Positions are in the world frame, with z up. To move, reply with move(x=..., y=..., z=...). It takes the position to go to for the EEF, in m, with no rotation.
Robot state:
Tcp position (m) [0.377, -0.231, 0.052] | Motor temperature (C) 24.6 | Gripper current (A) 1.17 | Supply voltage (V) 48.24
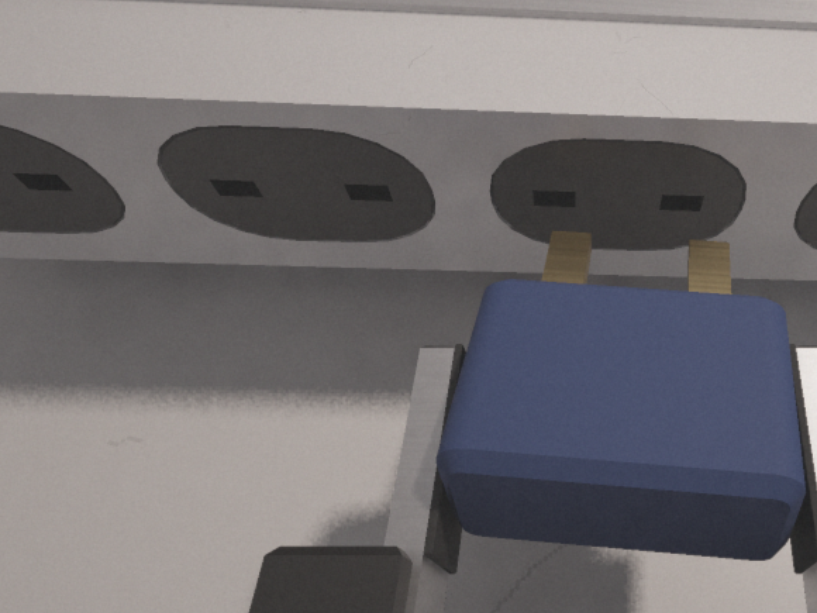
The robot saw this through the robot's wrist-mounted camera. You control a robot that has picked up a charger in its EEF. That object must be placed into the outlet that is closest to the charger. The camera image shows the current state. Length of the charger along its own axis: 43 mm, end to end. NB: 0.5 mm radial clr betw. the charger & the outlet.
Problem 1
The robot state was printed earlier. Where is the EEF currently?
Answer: [0.377, -0.231, 0.052]
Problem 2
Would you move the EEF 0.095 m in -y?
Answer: move(x=0.377, y=-0.326, z=0.052)
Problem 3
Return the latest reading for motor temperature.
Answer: 24.6 C
